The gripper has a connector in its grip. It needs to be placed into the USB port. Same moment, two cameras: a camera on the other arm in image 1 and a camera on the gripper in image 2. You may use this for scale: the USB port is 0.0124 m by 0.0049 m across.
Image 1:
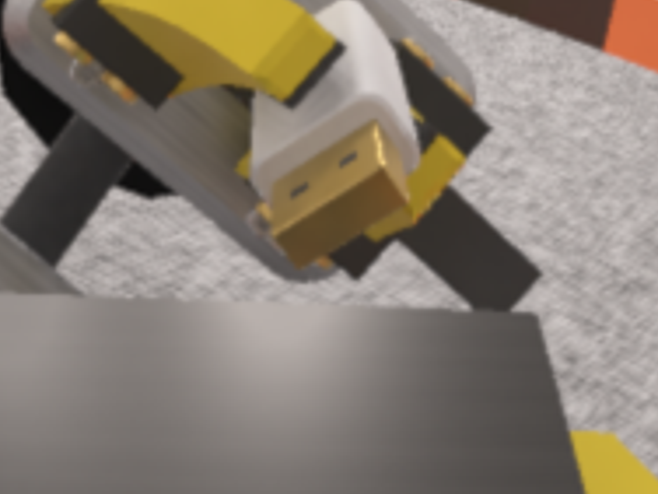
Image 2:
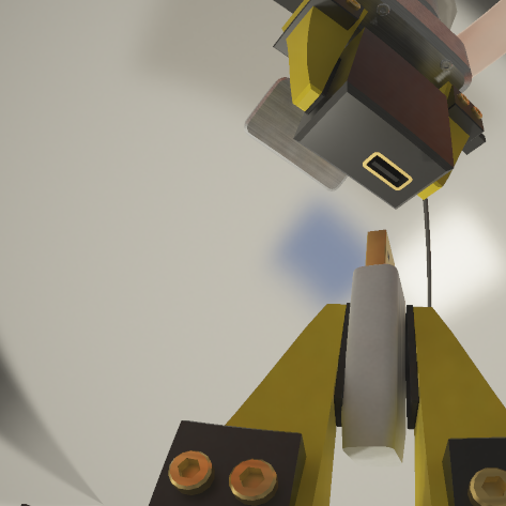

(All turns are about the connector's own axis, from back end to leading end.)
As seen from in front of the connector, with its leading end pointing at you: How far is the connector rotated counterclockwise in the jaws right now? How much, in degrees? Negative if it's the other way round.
-12.0
